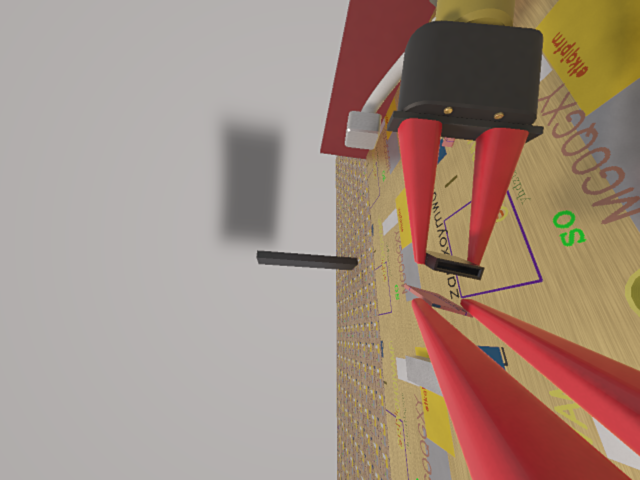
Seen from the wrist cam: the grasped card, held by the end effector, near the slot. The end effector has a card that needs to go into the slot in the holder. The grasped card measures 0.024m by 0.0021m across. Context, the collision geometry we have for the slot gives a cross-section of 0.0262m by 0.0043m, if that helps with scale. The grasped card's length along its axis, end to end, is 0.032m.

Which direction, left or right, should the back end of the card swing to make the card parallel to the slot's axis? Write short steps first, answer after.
Leading end at (421, 290)
30 mm back along its center line: (450, 308)
If it were straight, that would be at (442, 311)
The difference has a component of 7.8 px right
At about 1.98 px/mm, that's 7.8 / 1.98 = 3.9 mm
Its back end leans asin(3.9 / 30) = 7° that way, so its leading end points left
=> Left
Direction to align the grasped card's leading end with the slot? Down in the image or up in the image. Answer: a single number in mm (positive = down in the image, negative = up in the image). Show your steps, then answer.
Leading end at (421, 290), slot at (458, 269)
Gap along the axis ≈ 1.5 mm
Pushed straight in, it lands at (420, 289)
Its miss has a component of 21.4 px down in the image
Scale that way ≈ 1.47 px/mm
Offset = 21.4 / 1.47 = 14.6 mm
=> -14.6
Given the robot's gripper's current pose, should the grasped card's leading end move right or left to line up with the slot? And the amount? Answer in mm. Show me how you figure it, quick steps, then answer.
Leading end at (421, 290), slot at (458, 269)
Gap along the axis ≈ 1.5 mm
Pushed straight in, it lands at (420, 289)
Its miss has a component of 36.8 px left
Scale that way ≈ 1.58 px/mm
Offset = 36.8 / 1.58 = 23.3 mm
=> Right, 23.3 mm
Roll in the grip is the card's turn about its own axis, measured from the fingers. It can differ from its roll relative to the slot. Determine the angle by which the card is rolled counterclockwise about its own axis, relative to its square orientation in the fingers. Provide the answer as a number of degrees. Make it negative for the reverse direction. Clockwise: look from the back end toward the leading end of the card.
-16
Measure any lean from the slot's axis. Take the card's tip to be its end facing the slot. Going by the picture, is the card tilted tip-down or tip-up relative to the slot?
tip-down
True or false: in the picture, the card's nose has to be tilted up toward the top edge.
True
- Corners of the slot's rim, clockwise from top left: (439, 261), (480, 270), (478, 276), (437, 268)
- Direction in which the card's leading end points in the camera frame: [-0.05, -0.10, 0.99]
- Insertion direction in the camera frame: [0.08, -0.14, 0.99]
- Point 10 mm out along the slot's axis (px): (467, 273)
